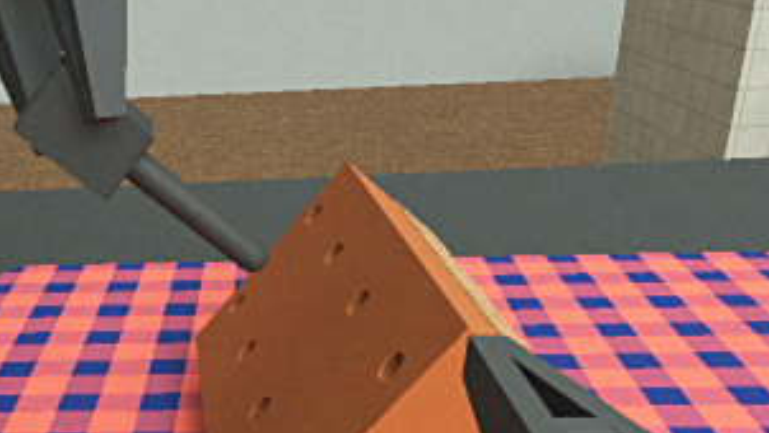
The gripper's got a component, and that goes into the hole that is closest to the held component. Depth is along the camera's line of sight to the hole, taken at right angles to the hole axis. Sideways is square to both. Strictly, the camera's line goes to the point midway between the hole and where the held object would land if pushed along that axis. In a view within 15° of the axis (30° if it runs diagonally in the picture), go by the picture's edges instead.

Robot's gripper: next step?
It's lined up and straight, so push it straight in.
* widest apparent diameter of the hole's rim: 33 px
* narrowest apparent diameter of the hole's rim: 14 px
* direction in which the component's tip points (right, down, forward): [0.77, 0.54, 0.34]
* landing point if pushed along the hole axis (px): [390, 365]
